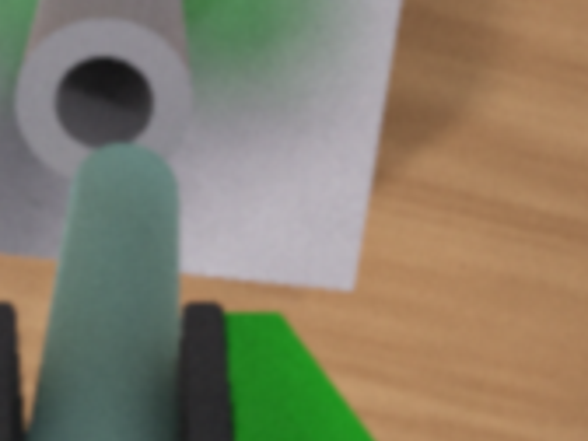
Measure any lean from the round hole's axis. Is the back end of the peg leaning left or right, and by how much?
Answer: Left, 2°
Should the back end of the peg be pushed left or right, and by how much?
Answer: Right, 2°
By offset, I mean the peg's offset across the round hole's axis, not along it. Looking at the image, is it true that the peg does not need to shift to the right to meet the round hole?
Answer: Yes
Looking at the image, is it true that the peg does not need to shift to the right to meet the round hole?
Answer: Yes
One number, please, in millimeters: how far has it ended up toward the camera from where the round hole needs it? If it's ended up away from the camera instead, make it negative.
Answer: -2.2 mm
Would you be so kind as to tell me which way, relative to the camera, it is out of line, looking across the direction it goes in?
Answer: Away from the camera
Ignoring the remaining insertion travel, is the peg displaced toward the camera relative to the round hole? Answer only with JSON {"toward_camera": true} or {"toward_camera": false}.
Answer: {"toward_camera": false}
